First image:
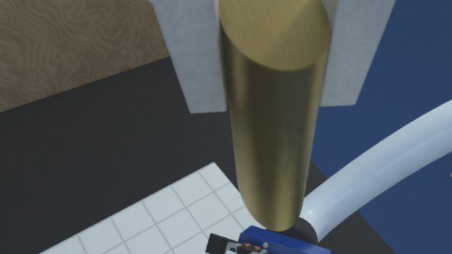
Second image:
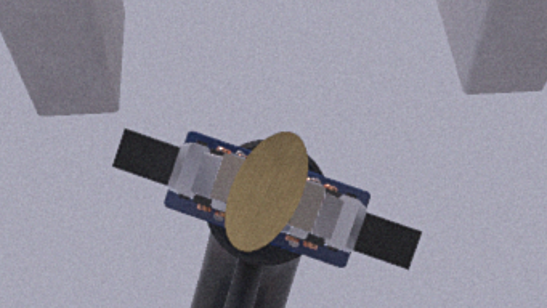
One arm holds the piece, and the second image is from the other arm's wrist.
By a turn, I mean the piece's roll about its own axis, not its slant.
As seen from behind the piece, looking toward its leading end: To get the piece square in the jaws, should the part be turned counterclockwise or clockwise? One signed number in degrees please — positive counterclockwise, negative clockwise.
-7
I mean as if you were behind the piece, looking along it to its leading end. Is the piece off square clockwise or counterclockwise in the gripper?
Counterclockwise
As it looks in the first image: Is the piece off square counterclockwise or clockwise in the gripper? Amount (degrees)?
Counterclockwise, 7°
